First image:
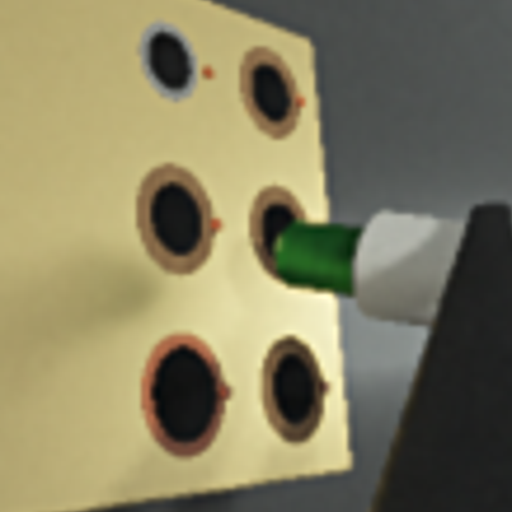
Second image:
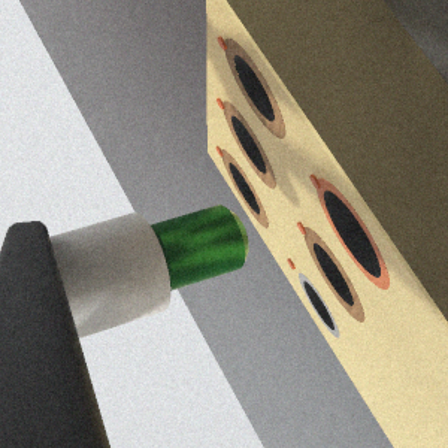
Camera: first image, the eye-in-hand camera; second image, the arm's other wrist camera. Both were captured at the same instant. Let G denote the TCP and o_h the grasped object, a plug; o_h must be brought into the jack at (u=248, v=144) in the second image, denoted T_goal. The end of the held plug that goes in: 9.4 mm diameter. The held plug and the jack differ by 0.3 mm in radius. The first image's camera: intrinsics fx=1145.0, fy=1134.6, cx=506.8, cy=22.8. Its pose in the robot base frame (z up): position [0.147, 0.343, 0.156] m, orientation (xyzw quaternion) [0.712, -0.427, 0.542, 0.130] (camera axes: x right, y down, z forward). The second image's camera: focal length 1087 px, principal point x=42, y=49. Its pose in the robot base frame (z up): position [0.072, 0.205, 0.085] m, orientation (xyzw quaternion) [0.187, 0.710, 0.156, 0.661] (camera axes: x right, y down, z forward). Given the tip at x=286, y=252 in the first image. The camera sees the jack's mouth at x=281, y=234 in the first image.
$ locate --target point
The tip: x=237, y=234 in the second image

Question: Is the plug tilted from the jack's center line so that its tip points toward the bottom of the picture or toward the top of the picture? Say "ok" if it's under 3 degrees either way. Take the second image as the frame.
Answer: down

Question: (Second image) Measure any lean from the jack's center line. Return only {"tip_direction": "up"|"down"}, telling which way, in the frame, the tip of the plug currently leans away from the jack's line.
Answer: {"tip_direction": "down"}

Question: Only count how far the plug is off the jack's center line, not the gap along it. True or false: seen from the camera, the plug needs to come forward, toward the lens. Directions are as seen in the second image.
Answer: False

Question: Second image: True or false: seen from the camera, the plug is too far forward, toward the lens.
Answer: True

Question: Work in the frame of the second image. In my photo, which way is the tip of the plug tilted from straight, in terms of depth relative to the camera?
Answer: Away from the camera

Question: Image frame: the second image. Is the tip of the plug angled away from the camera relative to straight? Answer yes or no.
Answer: yes

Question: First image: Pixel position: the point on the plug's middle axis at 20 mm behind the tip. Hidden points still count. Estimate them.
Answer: x=420, y=270

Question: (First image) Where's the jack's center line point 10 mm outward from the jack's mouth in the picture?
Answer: x=336, y=220

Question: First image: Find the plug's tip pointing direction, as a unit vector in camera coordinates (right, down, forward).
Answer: [-0.93, -0.05, 0.35]

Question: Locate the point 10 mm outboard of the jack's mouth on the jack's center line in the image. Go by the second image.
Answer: x=191, y=176

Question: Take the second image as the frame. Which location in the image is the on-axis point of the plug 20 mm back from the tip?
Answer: x=107, y=273

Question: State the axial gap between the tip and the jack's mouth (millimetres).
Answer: 9.7 mm

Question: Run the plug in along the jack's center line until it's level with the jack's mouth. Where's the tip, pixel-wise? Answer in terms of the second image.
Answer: x=295, y=201

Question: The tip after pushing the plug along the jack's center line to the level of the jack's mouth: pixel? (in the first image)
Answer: x=230, y=266
